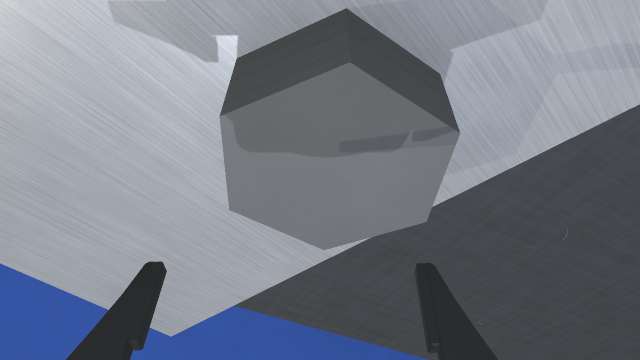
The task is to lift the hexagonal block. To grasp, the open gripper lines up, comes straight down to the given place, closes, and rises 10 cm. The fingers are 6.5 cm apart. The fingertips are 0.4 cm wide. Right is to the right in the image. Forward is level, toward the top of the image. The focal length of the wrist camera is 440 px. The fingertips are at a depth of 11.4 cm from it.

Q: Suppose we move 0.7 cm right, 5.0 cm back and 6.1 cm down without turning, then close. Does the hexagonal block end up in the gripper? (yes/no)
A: no

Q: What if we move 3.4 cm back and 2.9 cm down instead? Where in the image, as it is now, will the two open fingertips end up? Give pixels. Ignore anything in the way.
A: [209, 253] and [389, 254]
